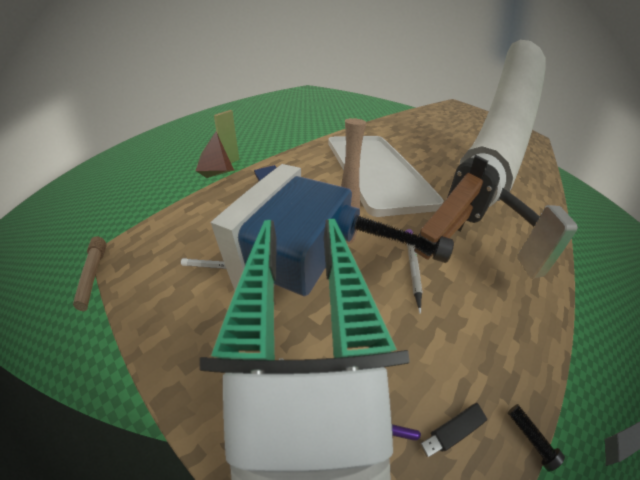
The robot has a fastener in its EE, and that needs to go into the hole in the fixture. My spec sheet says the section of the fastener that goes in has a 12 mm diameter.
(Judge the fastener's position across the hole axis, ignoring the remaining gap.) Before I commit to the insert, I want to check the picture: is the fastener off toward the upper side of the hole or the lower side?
It's off toward the upper side in the picture.
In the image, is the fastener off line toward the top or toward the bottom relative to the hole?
Toward the top
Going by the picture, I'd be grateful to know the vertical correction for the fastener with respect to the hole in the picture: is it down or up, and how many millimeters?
Down, 2.5 mm
